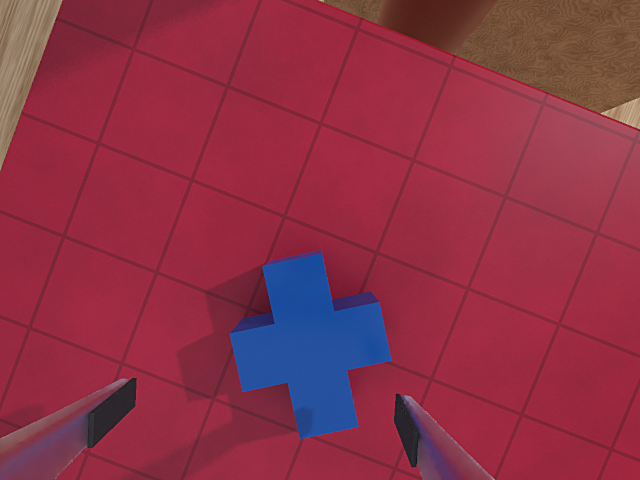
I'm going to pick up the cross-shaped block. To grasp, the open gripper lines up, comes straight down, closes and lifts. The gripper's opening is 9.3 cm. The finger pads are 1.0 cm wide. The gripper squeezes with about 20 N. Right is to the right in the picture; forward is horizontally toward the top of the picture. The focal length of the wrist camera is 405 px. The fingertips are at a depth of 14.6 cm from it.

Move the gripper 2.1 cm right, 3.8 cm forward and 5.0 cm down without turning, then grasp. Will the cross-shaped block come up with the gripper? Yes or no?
Yes
